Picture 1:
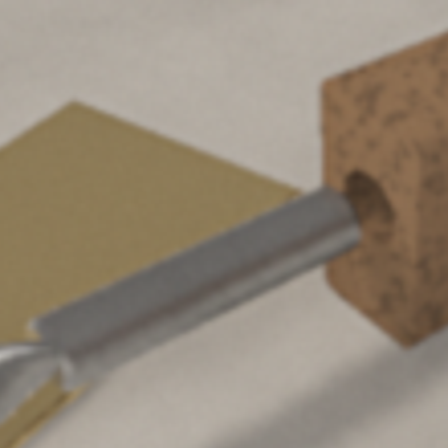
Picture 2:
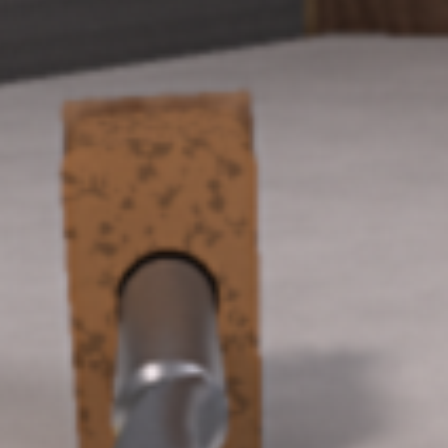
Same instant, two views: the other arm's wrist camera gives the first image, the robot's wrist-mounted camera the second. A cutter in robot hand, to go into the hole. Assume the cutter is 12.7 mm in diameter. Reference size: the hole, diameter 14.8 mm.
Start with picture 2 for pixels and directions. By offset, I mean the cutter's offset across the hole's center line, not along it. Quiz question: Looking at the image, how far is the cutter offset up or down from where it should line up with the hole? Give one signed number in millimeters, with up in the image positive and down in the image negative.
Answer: +1.1 mm

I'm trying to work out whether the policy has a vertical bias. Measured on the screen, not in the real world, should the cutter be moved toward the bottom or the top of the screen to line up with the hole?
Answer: Bottom
